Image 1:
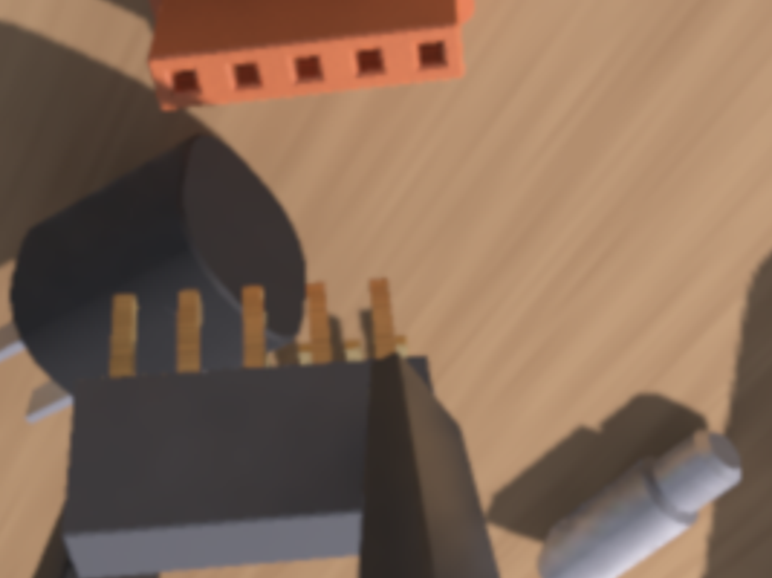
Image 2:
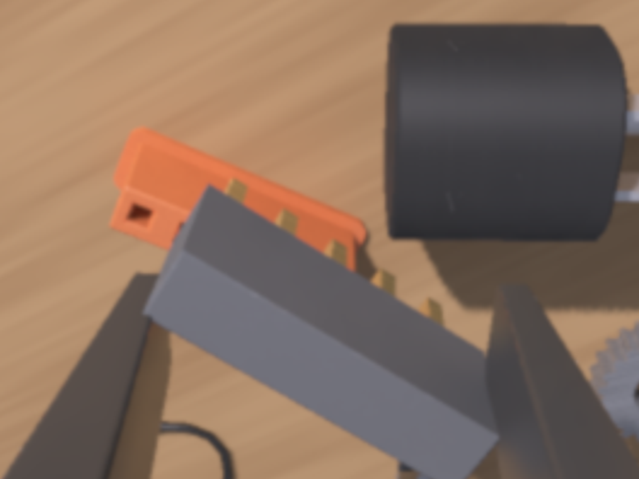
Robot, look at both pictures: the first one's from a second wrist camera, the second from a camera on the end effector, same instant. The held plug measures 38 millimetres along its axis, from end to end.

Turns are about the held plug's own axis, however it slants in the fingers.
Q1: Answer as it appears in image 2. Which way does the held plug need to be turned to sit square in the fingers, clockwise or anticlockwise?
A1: Anticlockwise
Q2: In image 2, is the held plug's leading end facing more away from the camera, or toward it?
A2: Away
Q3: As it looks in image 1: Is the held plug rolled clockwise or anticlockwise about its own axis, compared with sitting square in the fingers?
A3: Clockwise
